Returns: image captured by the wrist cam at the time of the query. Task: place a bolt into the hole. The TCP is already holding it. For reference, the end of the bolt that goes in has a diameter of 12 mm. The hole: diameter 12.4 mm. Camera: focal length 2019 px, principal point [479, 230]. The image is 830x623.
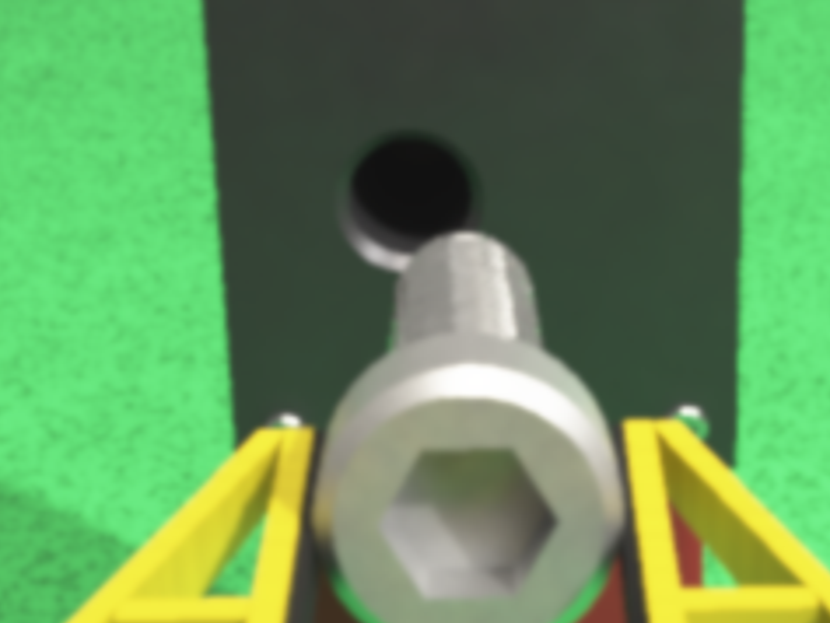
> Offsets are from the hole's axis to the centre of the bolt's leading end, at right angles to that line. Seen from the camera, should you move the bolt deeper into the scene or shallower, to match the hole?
Deeper
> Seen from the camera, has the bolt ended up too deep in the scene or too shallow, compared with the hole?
Too shallow
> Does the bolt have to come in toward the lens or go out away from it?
out
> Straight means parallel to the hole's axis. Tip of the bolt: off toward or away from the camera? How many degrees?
Away, 8°
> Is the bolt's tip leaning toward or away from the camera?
It's leaning away from the camera.
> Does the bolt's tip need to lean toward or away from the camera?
It needs to lean toward the camera.
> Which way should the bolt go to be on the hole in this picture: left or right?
left
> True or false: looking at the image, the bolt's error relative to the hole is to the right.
True
